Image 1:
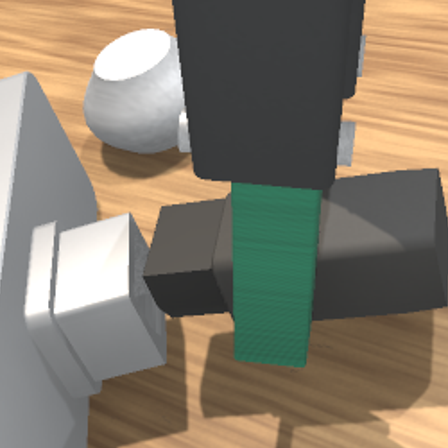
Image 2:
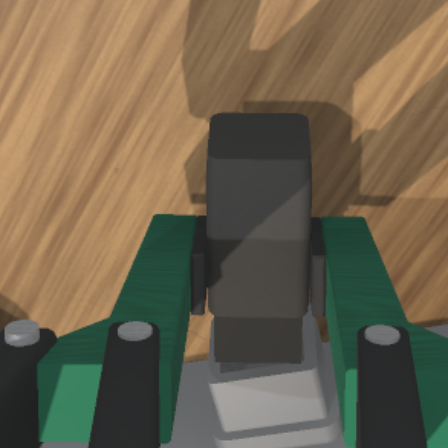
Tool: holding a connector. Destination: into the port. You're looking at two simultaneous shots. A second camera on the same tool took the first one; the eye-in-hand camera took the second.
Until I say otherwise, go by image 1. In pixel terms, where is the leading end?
(164,267)

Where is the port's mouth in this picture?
(148,287)

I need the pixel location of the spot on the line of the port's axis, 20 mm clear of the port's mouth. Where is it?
(262,256)

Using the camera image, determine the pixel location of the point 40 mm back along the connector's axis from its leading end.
(408,241)

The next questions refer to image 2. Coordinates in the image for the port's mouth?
(261,342)

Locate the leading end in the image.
(258,339)

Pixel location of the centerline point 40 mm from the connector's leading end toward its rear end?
(259,160)

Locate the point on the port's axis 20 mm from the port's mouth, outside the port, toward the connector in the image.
(239,261)

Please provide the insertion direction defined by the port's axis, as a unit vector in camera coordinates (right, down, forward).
[0.22, 0.89, 0.41]

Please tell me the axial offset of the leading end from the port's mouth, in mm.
4.1 mm

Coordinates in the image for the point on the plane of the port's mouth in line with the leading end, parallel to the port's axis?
(262,355)

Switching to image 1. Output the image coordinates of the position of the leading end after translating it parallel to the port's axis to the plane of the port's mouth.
(140,273)

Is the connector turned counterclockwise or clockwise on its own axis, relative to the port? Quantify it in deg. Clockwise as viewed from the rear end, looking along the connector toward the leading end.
0.0 degrees

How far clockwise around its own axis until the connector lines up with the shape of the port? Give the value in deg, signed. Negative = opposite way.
0.0

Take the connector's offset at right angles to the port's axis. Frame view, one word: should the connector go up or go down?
down

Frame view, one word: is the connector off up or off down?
up

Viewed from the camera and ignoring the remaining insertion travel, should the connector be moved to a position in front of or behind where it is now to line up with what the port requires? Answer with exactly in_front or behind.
behind

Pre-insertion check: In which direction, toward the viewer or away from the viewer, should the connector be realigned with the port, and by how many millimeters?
Away from the viewer, 2.4 mm

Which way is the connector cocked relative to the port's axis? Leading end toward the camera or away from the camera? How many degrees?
away, 8.5 degrees
